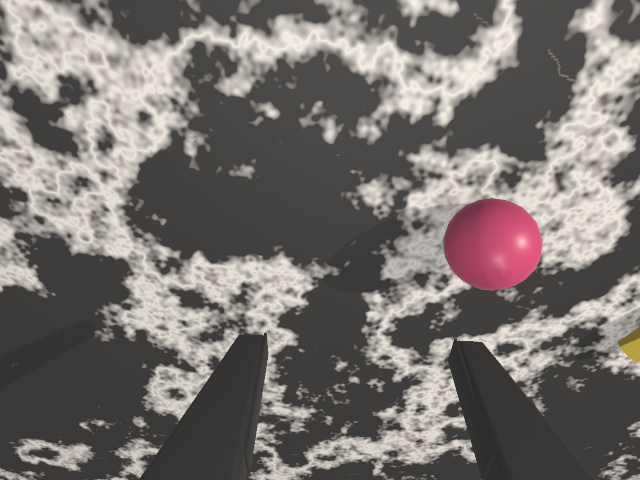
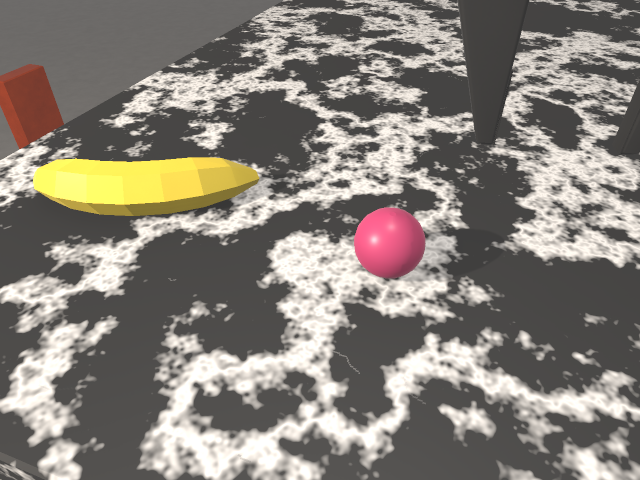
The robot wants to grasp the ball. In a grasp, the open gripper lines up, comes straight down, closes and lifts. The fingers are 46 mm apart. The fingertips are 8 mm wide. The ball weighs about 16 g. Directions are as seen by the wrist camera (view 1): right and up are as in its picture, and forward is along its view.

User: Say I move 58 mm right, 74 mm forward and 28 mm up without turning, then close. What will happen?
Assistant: It's held firmly, and lifts cleanly.

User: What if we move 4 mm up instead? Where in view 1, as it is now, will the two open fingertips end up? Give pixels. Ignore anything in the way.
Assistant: [267, 326] and [450, 331]

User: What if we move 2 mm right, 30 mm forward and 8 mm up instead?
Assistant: [283, 294] and [426, 299]

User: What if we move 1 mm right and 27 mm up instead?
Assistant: [270, 237] and [453, 242]
